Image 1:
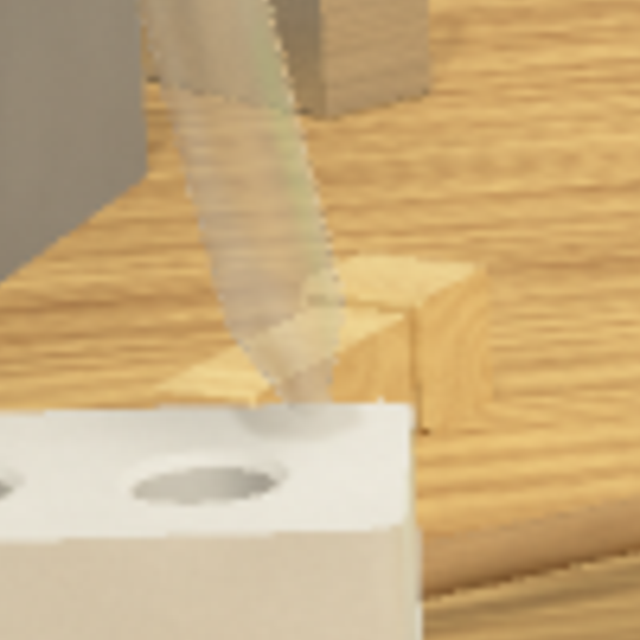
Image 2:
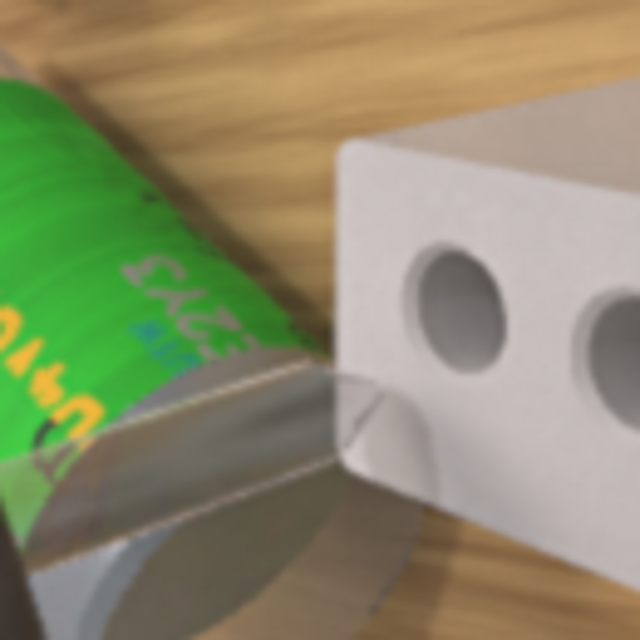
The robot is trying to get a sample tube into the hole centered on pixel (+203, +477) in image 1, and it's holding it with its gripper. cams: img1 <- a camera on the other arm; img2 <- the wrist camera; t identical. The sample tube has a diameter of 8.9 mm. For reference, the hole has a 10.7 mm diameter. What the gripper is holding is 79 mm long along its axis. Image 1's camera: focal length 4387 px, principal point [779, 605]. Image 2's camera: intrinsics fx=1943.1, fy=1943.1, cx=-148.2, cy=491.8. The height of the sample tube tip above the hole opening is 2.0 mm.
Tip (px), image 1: [311, 414]
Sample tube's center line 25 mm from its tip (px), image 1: [228, 92]
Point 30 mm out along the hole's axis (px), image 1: [178, 67]
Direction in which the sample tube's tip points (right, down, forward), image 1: [0.20, 0.91, 0.37]
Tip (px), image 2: [372, 392]
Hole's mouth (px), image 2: [452, 315]
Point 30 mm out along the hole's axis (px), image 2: [154, 395]
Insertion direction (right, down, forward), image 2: [0.89, -0.24, 0.39]
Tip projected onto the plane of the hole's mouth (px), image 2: [390, 387]
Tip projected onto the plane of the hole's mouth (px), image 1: [313, 440]

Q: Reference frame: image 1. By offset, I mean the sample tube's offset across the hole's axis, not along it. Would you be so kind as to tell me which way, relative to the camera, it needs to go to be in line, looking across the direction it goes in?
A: Toward the camera

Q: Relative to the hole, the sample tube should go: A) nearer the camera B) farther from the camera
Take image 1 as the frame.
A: A

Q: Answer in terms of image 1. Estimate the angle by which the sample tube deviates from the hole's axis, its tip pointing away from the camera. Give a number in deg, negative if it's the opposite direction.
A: +1.3

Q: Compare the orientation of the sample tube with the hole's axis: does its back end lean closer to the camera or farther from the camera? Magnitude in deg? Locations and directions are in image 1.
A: Closer, 1.3°

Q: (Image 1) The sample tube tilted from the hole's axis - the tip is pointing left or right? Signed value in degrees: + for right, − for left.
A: +11.1

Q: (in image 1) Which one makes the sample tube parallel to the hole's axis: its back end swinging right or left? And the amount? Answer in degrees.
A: Right, 11.1°

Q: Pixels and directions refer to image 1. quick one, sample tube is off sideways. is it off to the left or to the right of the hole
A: to the right
